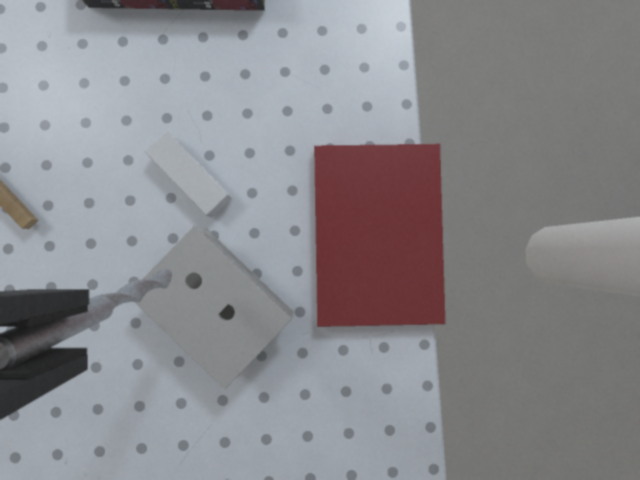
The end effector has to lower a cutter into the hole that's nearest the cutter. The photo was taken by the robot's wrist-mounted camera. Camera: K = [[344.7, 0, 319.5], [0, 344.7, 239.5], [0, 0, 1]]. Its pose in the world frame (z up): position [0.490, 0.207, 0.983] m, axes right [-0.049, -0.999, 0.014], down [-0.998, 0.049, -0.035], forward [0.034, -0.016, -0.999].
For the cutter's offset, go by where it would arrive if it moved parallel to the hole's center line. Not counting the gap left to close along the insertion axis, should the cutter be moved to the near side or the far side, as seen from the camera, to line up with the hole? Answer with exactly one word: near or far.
near

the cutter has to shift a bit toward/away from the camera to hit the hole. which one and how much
toward, 1 mm

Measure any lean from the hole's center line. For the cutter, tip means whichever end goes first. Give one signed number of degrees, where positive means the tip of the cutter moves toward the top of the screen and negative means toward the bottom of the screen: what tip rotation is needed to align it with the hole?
-7

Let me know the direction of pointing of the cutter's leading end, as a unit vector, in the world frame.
[0.14, -0.06, -0.99]

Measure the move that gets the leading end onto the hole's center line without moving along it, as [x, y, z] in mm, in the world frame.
[-4.3, -2.1, 0.0]

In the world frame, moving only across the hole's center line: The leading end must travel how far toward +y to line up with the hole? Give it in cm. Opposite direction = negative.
-0.2

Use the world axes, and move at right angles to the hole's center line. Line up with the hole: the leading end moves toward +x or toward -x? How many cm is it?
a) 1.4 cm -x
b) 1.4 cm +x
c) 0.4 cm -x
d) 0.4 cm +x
c

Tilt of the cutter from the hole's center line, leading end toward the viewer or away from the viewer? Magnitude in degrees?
Toward, 5°

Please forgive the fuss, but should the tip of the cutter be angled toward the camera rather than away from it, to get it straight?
No

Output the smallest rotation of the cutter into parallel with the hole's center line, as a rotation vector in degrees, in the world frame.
[4, 8, 0]

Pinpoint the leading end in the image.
(167, 277)

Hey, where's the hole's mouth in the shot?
(193, 280)

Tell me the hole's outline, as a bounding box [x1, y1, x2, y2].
[185, 272, 202, 289]

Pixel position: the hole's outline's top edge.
(192, 272)

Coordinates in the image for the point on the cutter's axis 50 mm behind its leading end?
(101, 307)

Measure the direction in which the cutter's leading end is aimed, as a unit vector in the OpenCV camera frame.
[0.04, -0.11, 0.99]

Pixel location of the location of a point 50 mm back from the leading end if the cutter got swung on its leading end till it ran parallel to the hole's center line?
(108, 288)

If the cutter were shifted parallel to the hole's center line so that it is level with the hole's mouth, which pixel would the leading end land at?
(189, 273)
